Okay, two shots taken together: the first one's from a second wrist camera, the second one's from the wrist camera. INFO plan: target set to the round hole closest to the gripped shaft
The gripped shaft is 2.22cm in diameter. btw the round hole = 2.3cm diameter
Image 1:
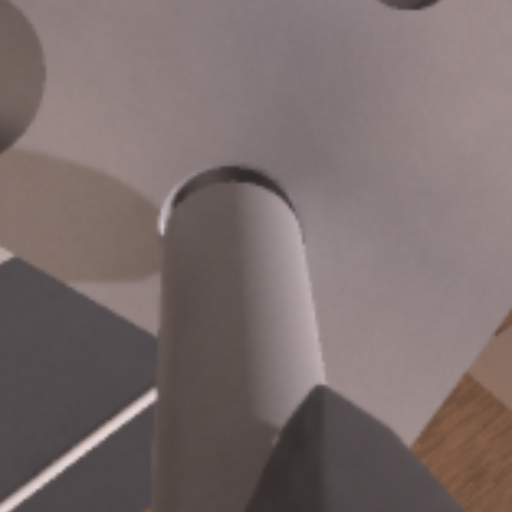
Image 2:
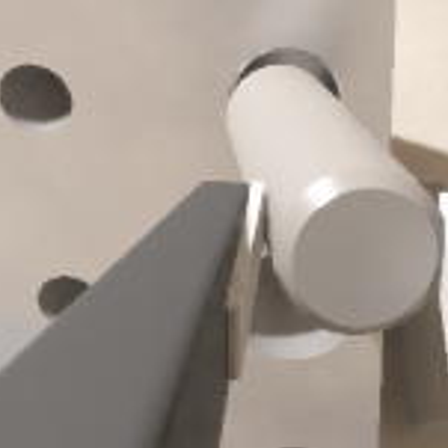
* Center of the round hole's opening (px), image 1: (230, 233)
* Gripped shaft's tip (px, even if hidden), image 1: (231, 237)
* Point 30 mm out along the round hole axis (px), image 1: (219, 274)
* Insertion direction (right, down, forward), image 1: [0.08, -0.45, 0.89]
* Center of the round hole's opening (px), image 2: (286, 102)
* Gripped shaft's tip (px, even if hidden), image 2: (279, 116)
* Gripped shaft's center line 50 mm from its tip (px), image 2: (319, 183)
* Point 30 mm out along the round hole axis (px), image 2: (275, 167)
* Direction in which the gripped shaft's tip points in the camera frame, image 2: [-0.16, -0.30, 0.94]
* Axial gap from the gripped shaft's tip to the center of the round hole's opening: 8 mm
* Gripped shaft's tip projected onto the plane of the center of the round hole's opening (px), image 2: (281, 101)
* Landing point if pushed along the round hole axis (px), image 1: (234, 228)
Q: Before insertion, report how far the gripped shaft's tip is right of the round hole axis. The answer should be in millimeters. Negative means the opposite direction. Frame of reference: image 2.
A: -1
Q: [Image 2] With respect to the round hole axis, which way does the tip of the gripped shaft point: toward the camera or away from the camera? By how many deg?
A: Away, 15°
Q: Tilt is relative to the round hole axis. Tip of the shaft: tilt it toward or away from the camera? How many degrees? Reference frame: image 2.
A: Toward, 15°
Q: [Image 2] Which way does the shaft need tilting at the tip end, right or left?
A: Right
